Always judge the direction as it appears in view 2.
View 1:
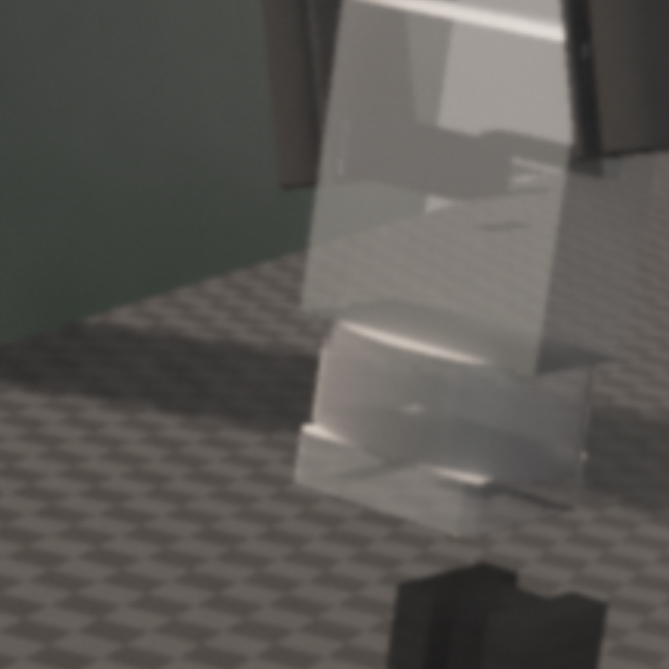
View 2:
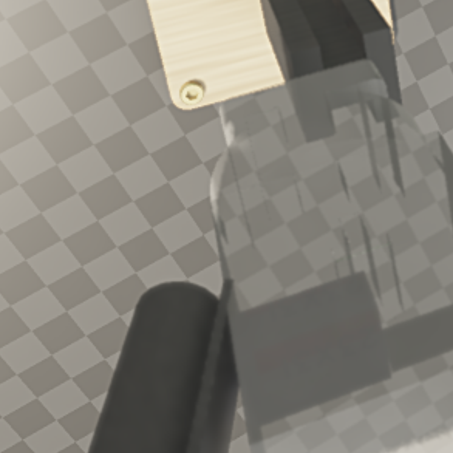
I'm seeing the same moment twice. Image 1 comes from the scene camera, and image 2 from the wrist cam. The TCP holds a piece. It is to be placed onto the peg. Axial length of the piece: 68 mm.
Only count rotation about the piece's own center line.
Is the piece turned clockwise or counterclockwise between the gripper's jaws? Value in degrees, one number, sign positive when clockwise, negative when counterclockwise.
-9
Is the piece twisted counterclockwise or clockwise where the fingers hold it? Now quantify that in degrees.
Counterclockwise, 9°
